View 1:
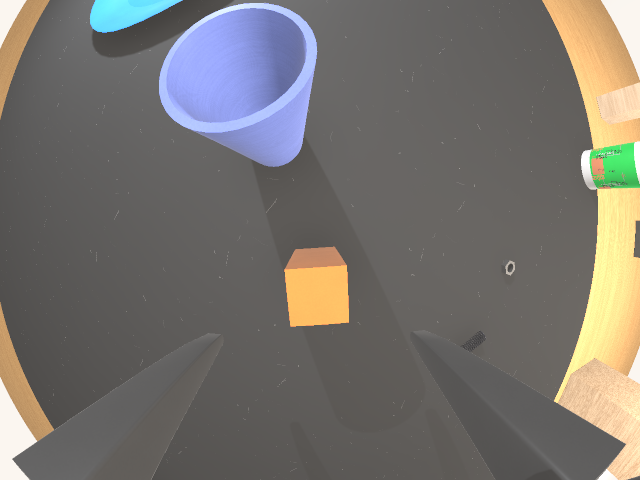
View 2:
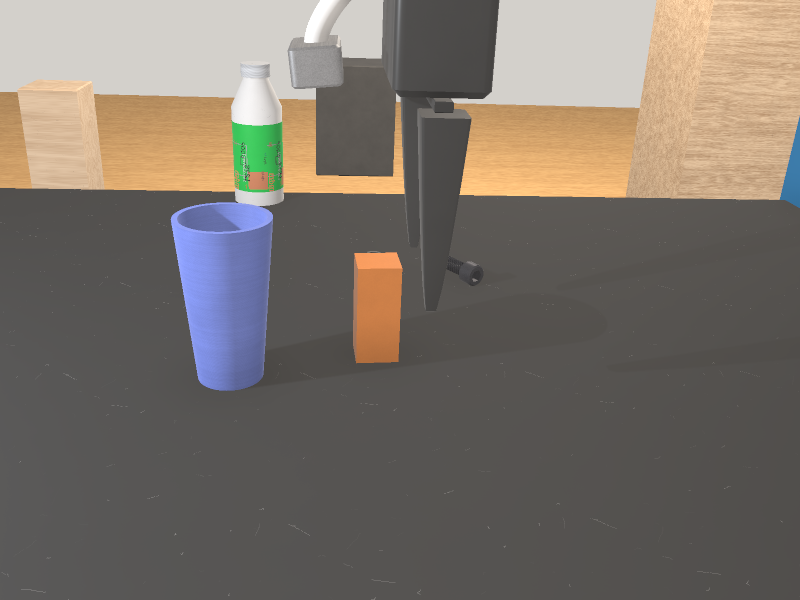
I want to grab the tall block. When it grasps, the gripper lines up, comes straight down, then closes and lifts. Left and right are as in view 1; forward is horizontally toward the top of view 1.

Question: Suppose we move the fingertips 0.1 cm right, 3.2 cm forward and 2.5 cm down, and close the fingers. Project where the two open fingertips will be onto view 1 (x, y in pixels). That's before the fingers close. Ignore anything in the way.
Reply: [232, 274] and [401, 272]

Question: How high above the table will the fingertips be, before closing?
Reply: 3.4 cm

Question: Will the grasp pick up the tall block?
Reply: Yes.

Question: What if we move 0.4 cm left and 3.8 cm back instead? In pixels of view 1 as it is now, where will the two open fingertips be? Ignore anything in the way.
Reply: [226, 388] and [395, 387]

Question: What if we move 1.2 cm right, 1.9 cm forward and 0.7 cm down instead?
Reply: [243, 304] and [427, 299]
